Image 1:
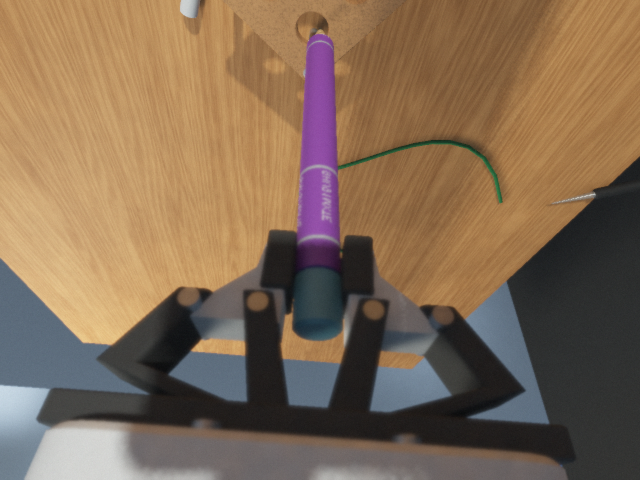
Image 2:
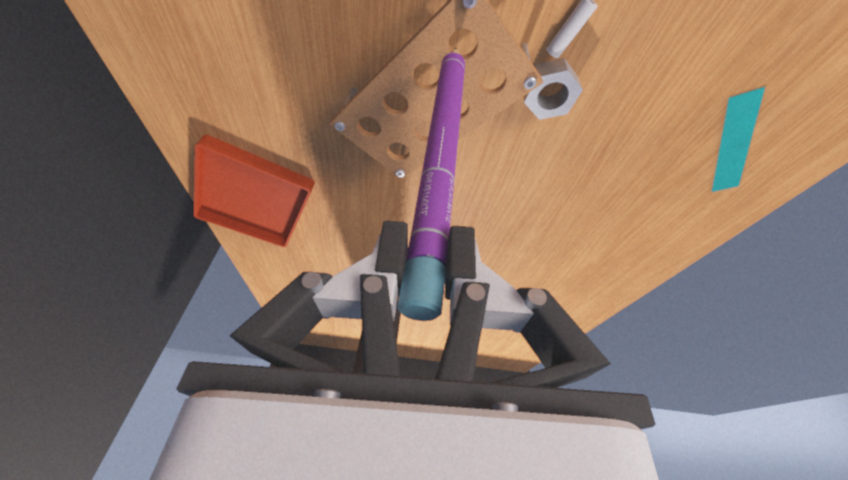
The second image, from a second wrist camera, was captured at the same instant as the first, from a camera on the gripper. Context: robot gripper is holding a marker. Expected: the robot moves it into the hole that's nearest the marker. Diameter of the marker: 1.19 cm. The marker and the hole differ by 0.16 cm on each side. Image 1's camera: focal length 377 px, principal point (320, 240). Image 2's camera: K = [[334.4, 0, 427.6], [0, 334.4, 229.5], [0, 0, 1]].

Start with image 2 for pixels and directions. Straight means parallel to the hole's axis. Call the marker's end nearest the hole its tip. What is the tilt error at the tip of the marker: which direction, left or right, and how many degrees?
Right, 2°
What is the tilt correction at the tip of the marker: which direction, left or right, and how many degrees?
Left, 2°
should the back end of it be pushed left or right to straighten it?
right
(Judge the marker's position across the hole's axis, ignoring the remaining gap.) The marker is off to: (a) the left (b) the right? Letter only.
a
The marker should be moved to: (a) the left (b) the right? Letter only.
b
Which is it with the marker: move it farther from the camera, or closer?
Move it closer to the camera, 1.2 mm.
